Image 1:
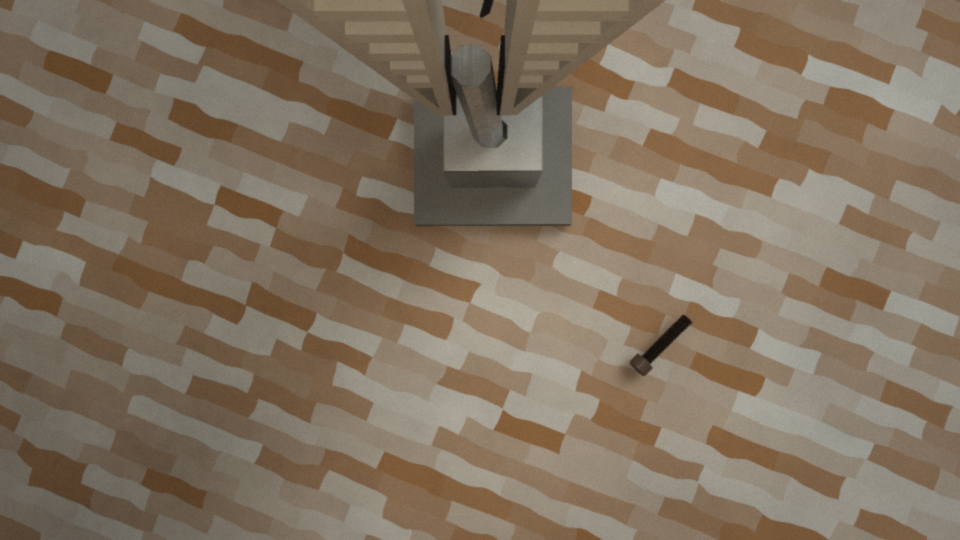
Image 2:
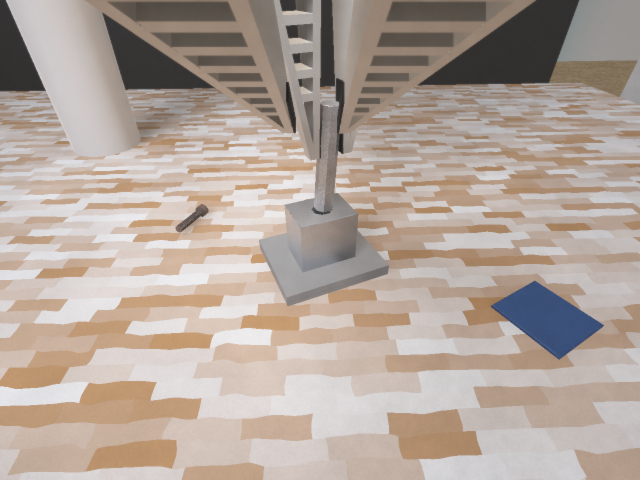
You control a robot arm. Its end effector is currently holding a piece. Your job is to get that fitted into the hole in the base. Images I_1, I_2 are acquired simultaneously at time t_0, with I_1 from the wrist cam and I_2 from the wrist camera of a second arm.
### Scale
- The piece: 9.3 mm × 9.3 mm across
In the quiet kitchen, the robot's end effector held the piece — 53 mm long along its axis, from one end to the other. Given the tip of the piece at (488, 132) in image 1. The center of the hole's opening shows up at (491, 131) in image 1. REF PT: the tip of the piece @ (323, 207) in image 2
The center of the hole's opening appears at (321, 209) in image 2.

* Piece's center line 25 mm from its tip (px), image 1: (481, 106)
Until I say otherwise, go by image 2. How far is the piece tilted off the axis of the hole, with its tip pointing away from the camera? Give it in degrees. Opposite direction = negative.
-1
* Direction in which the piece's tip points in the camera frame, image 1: [0.09, 0.01, 1.00]
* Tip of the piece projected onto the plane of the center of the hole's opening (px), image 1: (488, 133)
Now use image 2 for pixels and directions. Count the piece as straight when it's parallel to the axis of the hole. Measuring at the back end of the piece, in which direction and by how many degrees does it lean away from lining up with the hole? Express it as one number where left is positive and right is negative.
-4°
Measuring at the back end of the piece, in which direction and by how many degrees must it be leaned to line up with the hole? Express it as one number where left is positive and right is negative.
+4°
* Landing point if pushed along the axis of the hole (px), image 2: (323, 208)
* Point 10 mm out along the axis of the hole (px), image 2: (321, 192)
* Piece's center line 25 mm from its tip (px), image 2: (326, 163)
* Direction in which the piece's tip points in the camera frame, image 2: [-0.06, 0.81, 0.59]
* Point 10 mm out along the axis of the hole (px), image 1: (491, 122)
